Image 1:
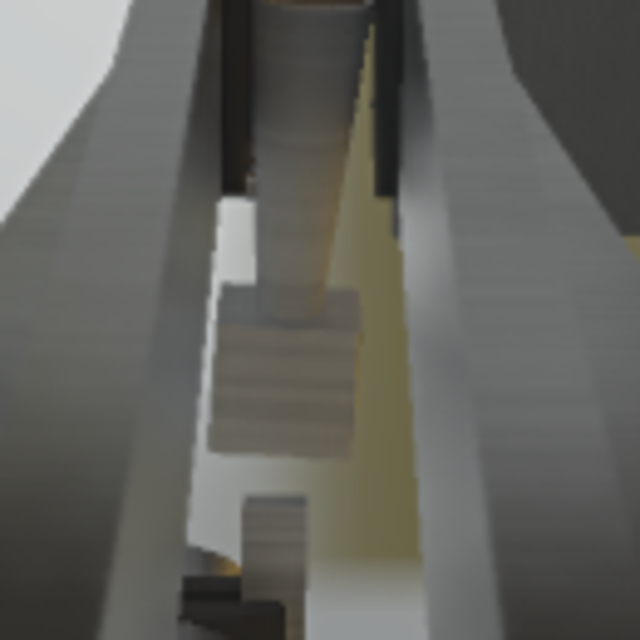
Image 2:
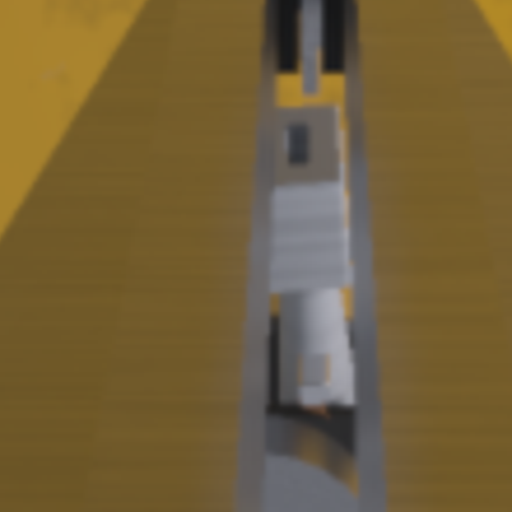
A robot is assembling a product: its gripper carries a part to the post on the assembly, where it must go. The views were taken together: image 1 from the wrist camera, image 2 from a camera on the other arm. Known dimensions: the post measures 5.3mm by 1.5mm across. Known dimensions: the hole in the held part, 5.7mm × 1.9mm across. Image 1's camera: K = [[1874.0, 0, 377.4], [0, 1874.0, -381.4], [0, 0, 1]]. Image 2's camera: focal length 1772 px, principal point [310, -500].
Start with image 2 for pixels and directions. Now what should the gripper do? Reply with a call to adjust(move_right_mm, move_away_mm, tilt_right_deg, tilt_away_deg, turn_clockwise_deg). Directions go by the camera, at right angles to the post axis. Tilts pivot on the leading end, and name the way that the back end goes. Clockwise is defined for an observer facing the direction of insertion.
adjust(1.1, -0.3, -4, -3, 0)
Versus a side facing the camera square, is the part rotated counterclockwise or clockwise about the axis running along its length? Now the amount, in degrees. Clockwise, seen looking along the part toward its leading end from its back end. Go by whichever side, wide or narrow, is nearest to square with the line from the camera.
counterclockwise, 2°
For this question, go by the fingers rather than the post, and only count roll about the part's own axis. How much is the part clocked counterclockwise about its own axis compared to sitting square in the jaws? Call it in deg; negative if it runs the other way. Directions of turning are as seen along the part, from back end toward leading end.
0
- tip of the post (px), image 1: [275, 500]
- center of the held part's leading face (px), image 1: [279, 434]
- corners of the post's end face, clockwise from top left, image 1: [243, 495], [308, 495], [307, 506], [242, 506]
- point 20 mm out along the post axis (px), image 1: [278, 271]
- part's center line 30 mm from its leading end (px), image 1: [306, 69]
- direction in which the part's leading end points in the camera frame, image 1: [-0.07, 0.99, 0.08]
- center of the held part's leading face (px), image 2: [298, 143]
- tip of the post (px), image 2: [310, 78]
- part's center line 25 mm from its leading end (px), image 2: [316, 375]
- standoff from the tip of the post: 7 mm
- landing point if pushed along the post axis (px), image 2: [298, 76]
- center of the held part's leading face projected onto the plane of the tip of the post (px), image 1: [278, 509]
